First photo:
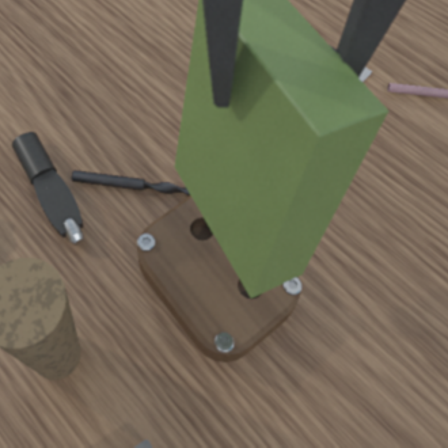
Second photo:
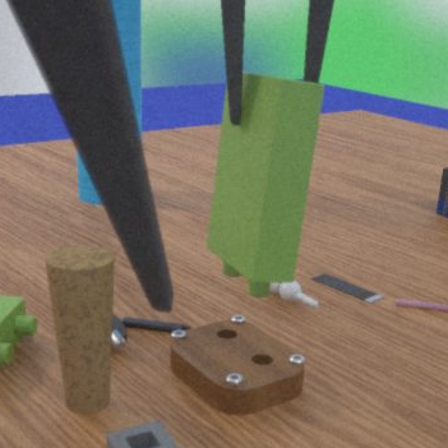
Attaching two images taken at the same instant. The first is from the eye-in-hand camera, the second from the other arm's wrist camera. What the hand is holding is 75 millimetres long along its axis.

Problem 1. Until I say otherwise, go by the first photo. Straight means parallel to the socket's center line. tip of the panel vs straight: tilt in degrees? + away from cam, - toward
-8°

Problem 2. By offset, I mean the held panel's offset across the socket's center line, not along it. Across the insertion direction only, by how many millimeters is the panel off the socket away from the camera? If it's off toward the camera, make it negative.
-3.2 mm

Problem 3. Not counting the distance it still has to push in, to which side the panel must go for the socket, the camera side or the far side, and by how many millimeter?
To the far side, 3.2 mm.

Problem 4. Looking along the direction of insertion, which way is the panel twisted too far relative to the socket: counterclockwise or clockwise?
clockwise

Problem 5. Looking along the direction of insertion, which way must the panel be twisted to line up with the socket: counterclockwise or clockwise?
counterclockwise

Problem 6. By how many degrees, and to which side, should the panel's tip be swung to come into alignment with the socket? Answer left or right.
3 degrees, right

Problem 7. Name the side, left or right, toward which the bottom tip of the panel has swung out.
left

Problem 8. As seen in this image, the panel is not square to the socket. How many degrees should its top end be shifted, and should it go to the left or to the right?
3 degrees, to the left

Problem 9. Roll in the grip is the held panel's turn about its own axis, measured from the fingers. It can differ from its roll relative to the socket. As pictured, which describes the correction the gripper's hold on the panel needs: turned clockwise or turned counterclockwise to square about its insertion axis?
It needs to be turned clockwise.

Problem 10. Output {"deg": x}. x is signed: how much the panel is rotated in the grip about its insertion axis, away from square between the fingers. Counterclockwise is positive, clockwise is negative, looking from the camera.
{"deg": 26}
